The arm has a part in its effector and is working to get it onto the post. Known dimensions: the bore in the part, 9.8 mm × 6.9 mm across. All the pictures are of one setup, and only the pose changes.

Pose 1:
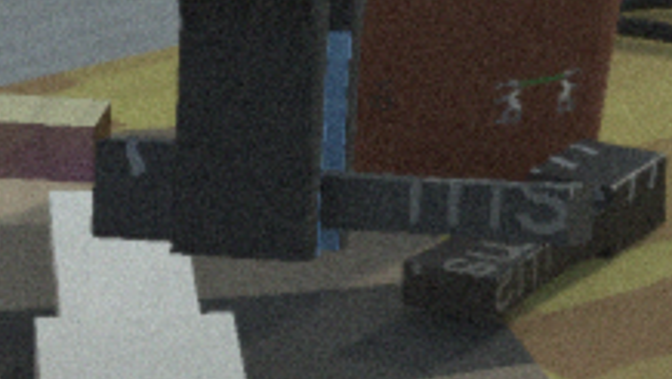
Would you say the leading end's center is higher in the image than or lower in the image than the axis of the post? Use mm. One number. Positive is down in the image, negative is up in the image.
5

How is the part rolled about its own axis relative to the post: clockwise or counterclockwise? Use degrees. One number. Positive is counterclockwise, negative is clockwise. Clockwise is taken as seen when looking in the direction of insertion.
-16.6

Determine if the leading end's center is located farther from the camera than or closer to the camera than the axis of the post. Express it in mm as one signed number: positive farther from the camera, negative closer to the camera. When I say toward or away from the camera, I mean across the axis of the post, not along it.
2

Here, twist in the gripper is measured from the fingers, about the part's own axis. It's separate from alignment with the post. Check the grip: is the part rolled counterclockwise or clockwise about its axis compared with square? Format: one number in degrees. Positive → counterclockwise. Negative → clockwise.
0.0
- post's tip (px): (102, 141)

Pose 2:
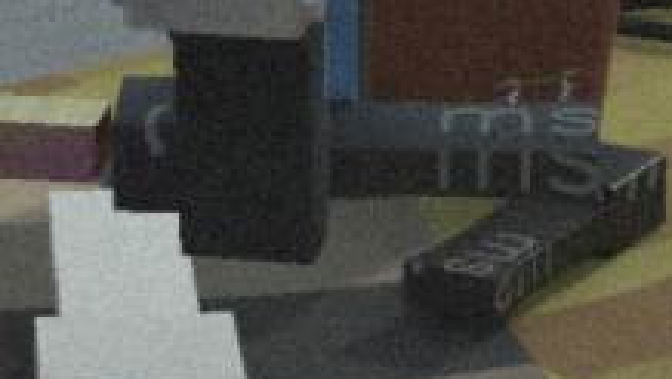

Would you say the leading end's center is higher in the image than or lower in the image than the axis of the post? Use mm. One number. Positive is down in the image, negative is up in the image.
0

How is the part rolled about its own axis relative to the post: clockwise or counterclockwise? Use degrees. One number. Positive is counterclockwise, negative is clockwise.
5.5

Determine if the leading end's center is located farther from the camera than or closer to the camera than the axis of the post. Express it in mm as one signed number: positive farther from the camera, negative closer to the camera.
0

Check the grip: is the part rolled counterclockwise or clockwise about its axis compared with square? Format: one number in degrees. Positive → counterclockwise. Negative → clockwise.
0.0
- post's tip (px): (102, 141)

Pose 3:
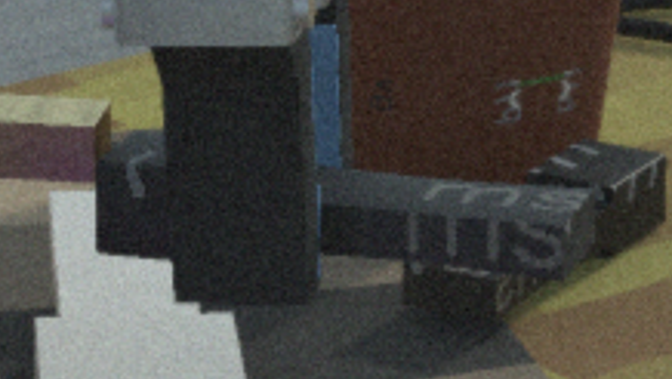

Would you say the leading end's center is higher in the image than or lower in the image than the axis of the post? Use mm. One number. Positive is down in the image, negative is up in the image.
5

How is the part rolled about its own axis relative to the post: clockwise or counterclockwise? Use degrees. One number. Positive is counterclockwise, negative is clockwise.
-2.0

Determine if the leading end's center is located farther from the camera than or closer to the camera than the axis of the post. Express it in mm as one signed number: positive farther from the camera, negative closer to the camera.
3

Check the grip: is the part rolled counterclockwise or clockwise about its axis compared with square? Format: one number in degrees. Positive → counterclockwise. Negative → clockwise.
0.0
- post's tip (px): (102, 141)

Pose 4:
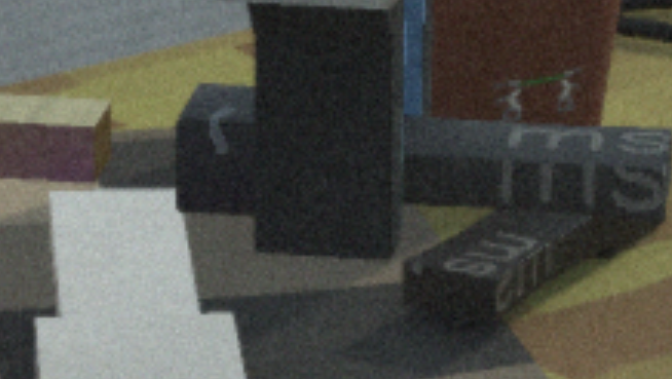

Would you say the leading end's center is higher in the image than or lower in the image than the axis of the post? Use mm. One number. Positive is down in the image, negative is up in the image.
0

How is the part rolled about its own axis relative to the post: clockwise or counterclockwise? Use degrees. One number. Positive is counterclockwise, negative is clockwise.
0.0

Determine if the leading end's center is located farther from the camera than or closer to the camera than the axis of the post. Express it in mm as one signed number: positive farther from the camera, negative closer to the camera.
0

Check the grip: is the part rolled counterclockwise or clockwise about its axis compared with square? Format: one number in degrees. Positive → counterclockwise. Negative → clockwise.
0.0
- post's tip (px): (102, 141)

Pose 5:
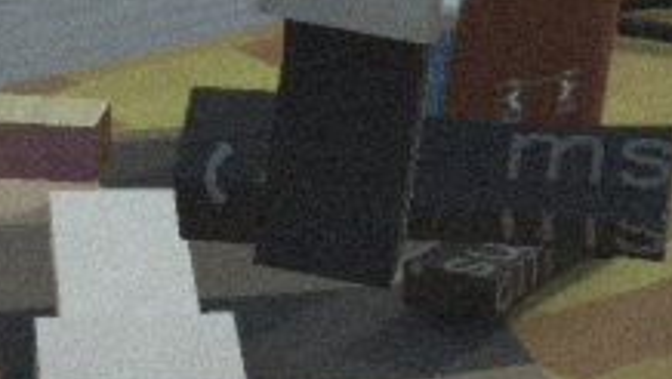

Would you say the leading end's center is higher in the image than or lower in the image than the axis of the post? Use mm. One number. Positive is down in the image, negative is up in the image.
2

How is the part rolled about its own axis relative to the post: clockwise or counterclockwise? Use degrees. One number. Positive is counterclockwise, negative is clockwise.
30.0

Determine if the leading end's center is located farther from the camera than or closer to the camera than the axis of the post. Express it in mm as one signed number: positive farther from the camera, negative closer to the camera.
-4

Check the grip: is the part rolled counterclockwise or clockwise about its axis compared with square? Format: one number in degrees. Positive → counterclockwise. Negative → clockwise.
30.0
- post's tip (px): (102, 141)

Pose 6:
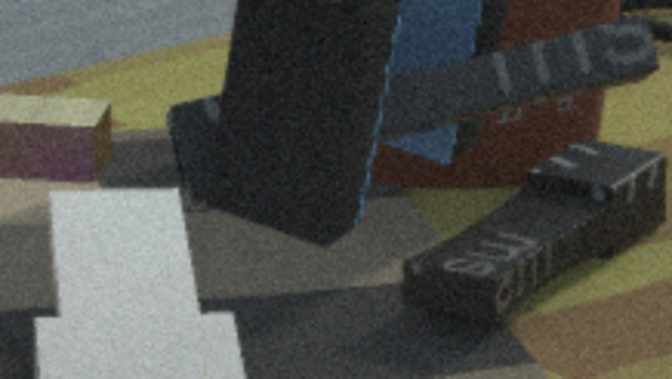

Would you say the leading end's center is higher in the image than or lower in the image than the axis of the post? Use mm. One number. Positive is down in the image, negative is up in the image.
1

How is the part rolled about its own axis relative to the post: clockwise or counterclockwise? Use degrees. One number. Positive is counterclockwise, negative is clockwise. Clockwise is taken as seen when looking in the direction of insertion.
-22.4

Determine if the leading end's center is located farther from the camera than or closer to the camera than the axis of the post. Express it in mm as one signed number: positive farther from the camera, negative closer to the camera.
-4

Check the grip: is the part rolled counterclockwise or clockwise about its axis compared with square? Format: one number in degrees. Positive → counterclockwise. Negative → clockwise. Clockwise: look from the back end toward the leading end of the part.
-15.0
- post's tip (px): (102, 141)

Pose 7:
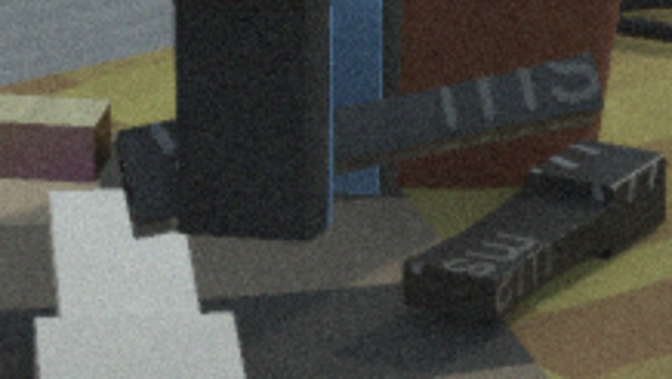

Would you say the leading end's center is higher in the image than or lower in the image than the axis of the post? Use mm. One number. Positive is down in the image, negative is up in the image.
5

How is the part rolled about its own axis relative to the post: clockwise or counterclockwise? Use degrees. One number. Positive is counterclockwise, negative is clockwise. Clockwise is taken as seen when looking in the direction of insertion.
-25.5

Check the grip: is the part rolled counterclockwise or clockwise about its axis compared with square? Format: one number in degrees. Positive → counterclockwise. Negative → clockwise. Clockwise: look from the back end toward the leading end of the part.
-14.0
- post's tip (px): (102, 141)

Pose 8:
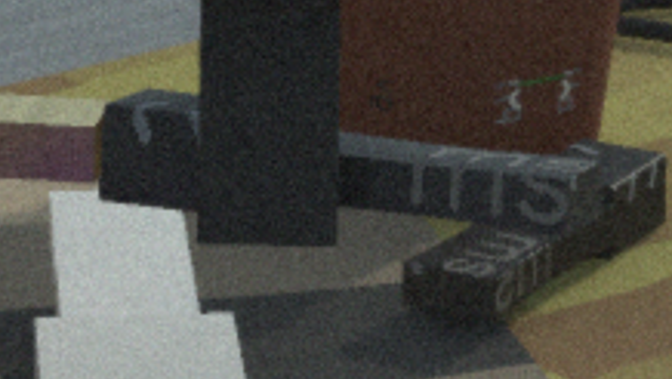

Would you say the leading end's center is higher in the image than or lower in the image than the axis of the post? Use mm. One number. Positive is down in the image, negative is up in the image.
0

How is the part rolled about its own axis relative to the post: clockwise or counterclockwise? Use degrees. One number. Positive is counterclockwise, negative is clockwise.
-9.3

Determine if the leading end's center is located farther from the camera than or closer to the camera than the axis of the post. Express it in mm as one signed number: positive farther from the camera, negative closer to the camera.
0

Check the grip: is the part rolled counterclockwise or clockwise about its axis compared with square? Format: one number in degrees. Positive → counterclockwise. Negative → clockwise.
0.4
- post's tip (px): (102, 141)
